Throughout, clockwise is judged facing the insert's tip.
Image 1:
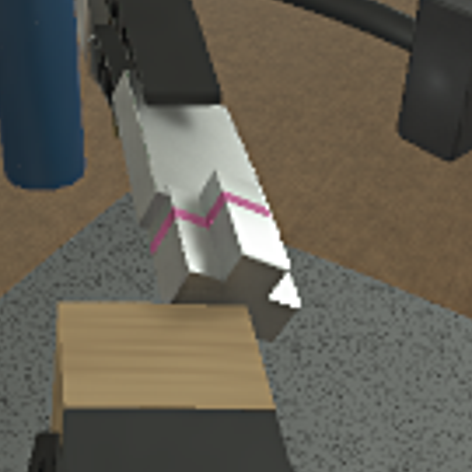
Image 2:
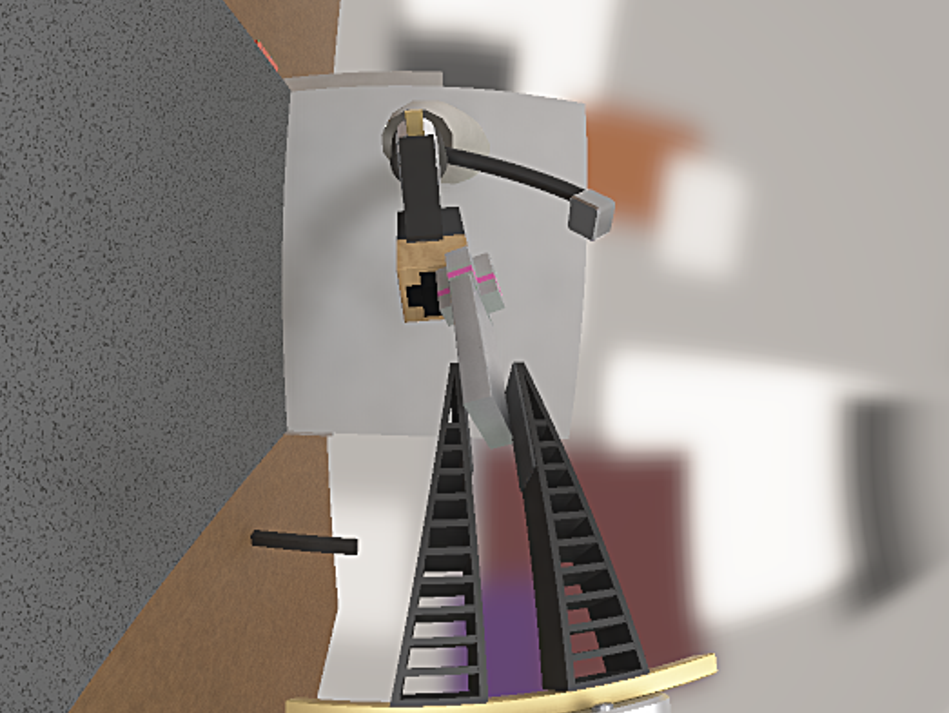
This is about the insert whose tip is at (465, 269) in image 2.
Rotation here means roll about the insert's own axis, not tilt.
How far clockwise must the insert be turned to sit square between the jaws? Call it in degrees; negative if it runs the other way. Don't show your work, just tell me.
-24
